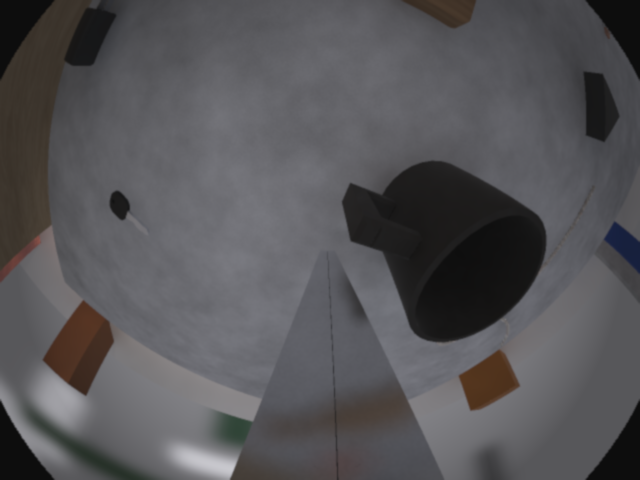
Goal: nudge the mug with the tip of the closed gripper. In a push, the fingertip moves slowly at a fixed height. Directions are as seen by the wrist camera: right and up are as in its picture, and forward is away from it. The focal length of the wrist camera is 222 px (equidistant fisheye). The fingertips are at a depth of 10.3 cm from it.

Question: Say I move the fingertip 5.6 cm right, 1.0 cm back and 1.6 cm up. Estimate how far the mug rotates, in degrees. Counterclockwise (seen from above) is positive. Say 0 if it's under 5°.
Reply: -24

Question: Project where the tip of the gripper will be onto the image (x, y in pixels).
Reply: (446, 222)

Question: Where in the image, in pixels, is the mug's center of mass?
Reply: (443, 237)

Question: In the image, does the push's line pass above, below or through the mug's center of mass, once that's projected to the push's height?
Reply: Above it
